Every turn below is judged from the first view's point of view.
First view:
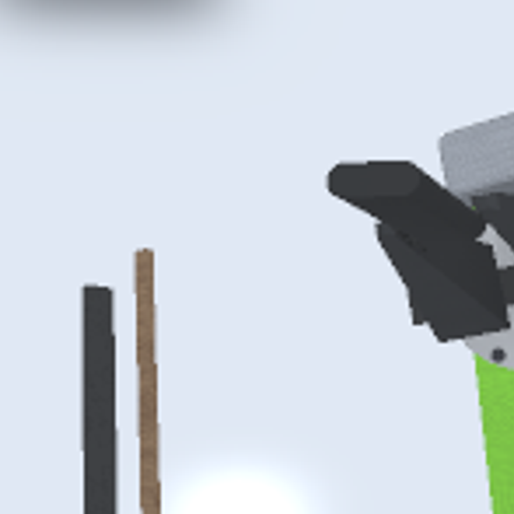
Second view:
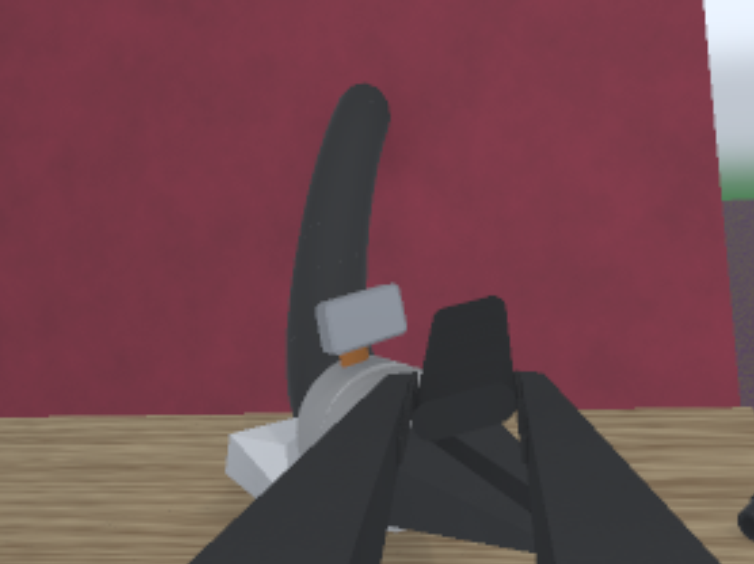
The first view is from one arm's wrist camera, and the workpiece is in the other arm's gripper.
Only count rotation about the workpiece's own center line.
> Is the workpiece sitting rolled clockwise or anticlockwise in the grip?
clockwise
